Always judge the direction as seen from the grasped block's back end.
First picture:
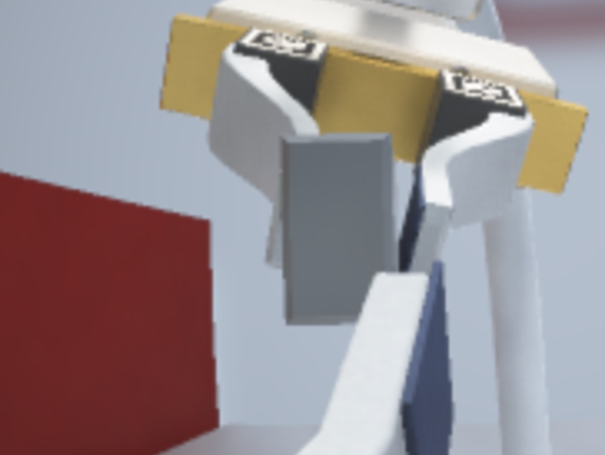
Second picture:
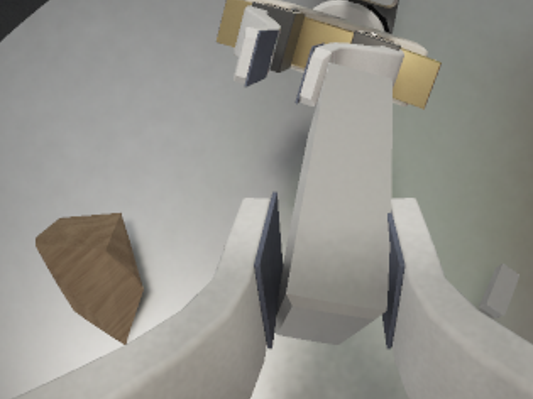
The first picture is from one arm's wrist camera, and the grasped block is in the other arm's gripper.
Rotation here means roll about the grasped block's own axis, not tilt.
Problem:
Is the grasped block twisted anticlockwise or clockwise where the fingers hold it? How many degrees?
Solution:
13° clockwise
